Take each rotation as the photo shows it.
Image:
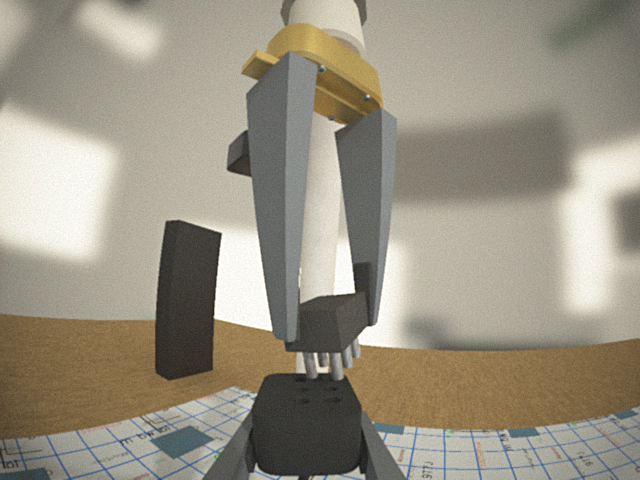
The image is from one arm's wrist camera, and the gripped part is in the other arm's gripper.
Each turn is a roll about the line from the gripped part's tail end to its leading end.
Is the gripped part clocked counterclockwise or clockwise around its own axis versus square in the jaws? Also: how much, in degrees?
counterclockwise, 22°
